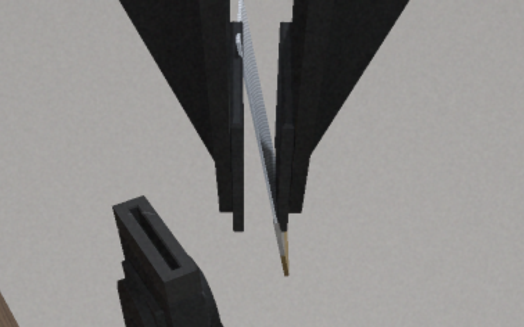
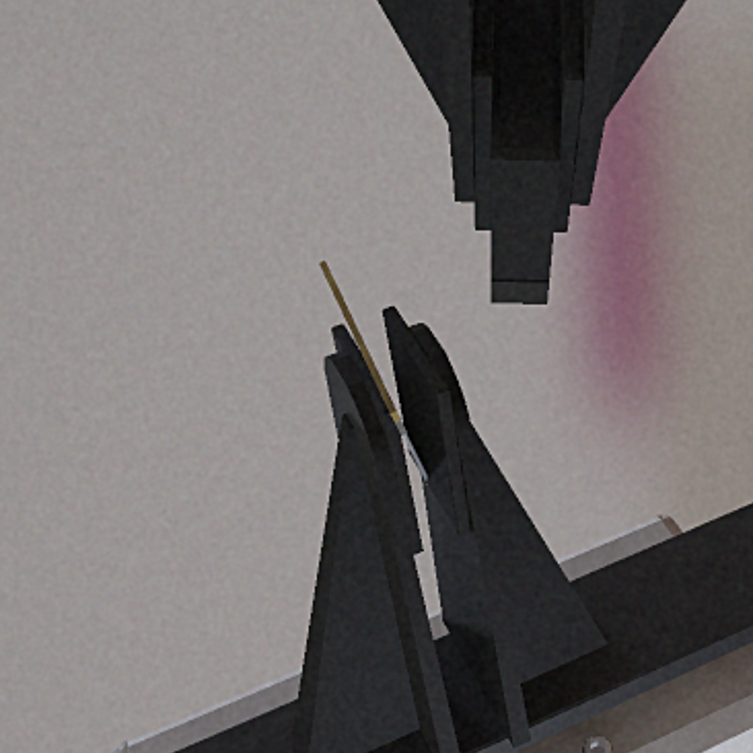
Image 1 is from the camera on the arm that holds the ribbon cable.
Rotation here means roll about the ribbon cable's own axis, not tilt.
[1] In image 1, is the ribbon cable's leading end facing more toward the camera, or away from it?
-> Away
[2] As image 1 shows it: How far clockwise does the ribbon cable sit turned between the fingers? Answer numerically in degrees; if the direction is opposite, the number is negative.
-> 1
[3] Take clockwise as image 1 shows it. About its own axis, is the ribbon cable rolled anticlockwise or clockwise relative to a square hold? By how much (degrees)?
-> 1° clockwise
